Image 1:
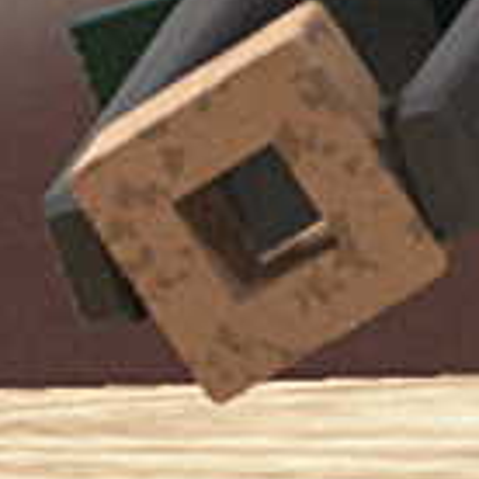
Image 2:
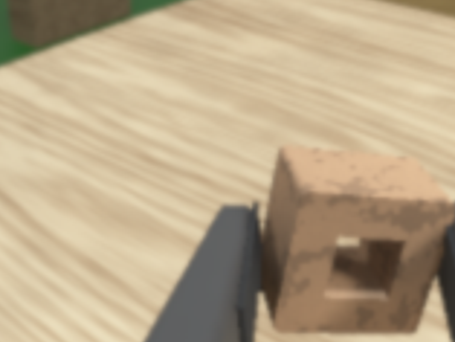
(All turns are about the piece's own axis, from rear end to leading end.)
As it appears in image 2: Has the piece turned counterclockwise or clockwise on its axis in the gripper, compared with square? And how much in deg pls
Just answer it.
clockwise, 13°

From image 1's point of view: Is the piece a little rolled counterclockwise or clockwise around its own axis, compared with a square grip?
counterclockwise

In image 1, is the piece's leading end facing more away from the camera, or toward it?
toward

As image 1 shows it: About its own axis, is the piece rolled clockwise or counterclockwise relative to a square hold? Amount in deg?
counterclockwise, 13°
